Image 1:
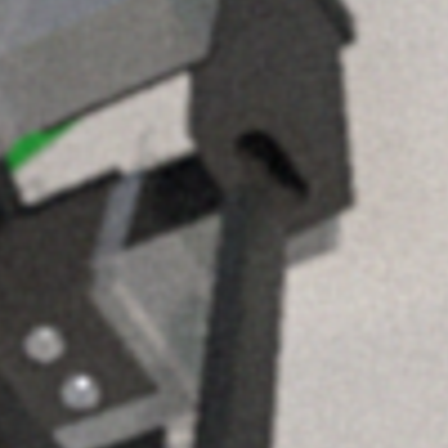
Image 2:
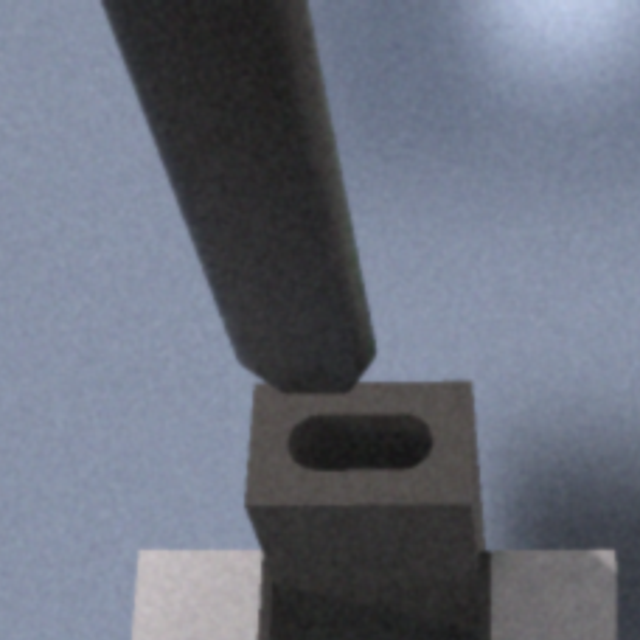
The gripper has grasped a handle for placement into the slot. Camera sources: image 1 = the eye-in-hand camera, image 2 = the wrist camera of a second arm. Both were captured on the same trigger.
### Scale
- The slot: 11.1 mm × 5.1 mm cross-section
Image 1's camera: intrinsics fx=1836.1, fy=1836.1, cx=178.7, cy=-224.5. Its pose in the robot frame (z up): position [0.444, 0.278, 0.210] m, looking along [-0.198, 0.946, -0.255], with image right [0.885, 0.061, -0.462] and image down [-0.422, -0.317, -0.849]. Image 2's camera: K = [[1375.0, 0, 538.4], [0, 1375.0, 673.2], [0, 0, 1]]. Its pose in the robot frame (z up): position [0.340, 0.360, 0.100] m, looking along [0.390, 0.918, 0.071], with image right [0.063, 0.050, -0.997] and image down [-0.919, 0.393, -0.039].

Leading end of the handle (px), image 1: (257, 204)
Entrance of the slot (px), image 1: (271, 170)
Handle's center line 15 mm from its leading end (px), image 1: (247, 301)
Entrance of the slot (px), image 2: (360, 441)
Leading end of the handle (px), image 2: (314, 380)
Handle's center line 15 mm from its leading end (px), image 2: (277, 250)
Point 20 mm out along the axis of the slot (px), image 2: (322, 268)
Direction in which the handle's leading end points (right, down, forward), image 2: [0.00, 0.32, 0.95]
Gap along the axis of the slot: 9 mm
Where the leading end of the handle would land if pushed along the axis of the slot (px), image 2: (331, 446)
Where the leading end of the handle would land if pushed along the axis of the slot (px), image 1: (257, 157)
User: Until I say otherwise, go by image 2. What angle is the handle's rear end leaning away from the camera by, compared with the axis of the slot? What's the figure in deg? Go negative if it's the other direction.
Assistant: -4
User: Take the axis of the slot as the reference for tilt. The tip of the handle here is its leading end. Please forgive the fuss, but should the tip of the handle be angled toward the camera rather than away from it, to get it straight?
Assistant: Yes
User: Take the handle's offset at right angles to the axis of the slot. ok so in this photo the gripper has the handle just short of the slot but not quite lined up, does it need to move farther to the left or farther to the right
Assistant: farther to the right
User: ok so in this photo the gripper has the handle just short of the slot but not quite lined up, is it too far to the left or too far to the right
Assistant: too far to the left
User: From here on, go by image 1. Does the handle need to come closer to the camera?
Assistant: No.
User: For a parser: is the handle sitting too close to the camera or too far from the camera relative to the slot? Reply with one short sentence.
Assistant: It is too close to the camera.
